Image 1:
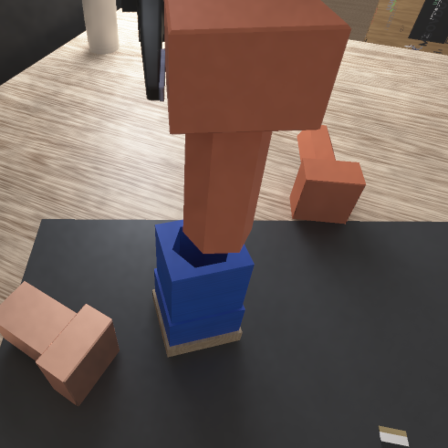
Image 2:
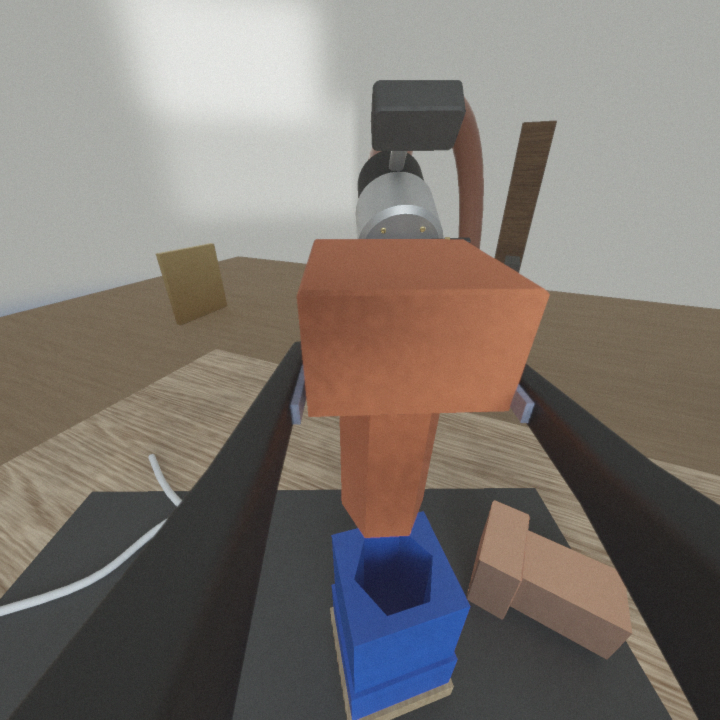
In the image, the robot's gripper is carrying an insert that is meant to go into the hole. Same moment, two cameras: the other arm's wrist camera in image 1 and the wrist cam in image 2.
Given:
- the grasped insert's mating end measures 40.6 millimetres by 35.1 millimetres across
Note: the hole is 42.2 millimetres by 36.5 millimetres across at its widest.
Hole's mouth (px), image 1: (202, 243)
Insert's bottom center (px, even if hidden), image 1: (217, 231)
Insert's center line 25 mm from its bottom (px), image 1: (220, 200)
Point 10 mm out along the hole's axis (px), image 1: (203, 234)
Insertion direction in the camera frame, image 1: [0.01, 0.66, 0.75]
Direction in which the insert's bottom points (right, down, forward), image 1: [0.02, 0.70, 0.72]
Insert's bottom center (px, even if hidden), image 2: (382, 502)
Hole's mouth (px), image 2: (394, 567)
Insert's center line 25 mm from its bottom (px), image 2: (385, 469)
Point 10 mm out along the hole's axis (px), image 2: (395, 556)
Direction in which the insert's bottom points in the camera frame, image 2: [-0.01, 0.85, 0.53]
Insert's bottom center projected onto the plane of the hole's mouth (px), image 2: (380, 537)
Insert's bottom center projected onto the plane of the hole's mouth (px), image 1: (212, 261)
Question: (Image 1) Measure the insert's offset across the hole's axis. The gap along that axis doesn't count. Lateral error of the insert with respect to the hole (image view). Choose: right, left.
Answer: Right
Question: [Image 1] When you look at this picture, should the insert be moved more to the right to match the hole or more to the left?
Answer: left
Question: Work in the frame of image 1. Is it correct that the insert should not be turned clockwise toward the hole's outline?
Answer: Yes
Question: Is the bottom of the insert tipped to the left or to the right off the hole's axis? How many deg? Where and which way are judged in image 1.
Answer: Right, 1.0°
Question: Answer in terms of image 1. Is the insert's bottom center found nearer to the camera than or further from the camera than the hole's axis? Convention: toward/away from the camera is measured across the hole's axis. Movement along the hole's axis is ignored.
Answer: Nearer
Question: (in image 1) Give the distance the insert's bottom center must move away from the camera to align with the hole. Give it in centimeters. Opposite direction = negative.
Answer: 1.41
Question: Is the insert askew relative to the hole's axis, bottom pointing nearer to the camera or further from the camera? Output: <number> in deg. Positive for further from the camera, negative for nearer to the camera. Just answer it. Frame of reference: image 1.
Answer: -2.6
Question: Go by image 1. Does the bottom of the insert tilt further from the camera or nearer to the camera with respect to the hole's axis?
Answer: Nearer
